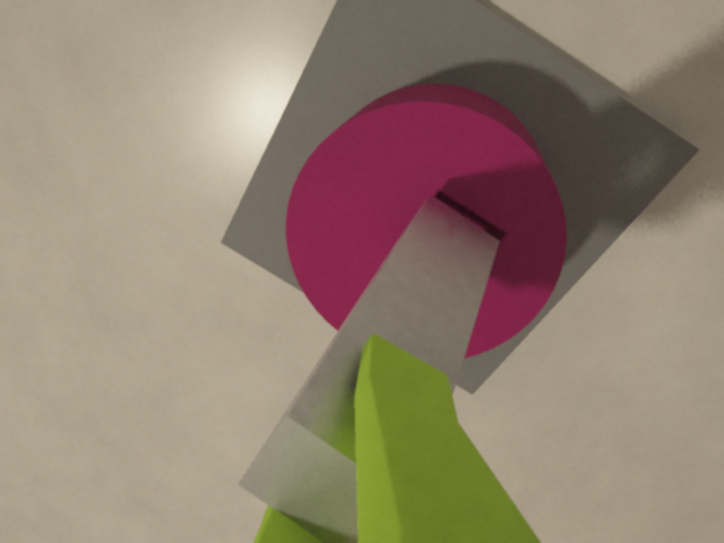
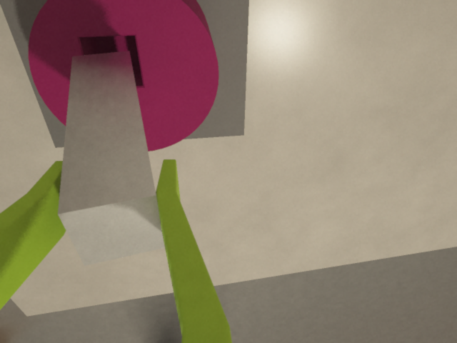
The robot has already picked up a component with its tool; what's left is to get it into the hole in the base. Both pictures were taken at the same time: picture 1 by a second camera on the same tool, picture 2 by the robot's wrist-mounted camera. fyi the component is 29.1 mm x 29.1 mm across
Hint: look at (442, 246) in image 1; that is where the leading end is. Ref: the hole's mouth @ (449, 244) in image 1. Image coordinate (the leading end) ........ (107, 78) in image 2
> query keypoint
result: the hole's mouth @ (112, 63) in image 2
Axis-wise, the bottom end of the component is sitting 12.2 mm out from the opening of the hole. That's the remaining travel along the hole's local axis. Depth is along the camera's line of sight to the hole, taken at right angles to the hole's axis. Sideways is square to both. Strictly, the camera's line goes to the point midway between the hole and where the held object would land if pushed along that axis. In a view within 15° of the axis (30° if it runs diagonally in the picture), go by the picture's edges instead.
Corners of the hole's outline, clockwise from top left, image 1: (438, 191), (506, 234), (460, 292), (396, 253)
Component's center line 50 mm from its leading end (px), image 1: (403, 324)
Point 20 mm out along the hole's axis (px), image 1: (447, 265)
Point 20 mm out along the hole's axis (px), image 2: (107, 77)
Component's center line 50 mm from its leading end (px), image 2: (111, 130)
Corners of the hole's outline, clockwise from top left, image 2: (78, 37), (134, 35), (143, 86), (92, 88)
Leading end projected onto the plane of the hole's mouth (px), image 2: (110, 70)
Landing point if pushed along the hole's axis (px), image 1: (444, 234)
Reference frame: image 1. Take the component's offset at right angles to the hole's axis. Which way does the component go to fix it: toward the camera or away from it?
Away from the camera, 4 mm.
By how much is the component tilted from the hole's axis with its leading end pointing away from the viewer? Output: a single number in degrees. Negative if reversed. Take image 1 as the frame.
-5.8
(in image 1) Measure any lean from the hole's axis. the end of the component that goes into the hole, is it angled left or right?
right
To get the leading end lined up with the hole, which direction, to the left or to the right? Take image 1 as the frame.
Right
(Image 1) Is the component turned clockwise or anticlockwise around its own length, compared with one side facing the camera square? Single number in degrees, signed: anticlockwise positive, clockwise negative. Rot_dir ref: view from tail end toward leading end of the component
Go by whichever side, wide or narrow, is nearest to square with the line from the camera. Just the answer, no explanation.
-10.2
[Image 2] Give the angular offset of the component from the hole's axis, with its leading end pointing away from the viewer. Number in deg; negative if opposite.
0.0
